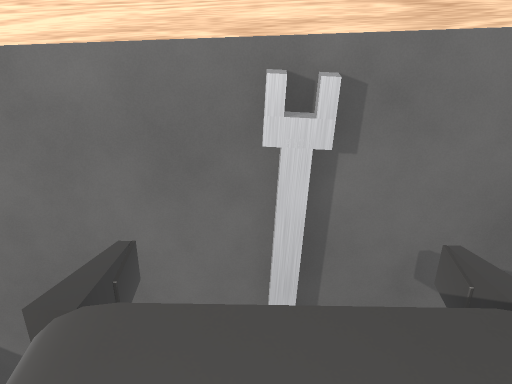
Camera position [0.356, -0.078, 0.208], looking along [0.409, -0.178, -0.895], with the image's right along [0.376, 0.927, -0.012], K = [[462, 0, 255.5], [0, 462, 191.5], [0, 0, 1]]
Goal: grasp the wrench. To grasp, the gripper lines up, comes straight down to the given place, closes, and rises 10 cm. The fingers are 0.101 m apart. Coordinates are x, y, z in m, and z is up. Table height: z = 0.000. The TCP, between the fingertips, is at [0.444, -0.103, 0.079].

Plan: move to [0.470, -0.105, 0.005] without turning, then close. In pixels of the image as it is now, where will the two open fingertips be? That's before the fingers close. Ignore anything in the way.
[195, 217] and [395, 220]

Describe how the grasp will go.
It's held firmly, and lifts cleanly.

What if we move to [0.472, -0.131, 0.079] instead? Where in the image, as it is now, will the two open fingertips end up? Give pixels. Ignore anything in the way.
[109, 342] and [380, 346]

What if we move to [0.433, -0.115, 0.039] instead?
[124, 192] and [370, 196]

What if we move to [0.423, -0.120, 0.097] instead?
[37, 259] and [385, 264]

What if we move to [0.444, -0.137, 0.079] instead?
[53, 289] and [341, 294]

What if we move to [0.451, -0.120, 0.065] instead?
[118, 267] and [384, 271]

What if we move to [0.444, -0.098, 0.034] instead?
[175, 194] and [414, 197]
